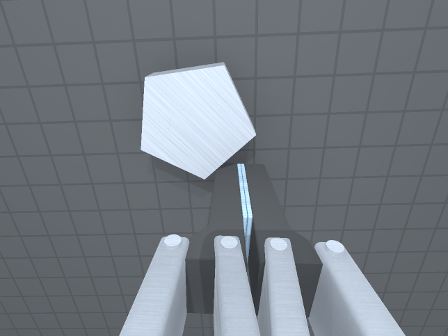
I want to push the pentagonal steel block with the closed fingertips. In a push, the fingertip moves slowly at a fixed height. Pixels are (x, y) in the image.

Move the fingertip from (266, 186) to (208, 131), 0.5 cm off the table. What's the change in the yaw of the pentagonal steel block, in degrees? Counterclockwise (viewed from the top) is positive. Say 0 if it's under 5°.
0
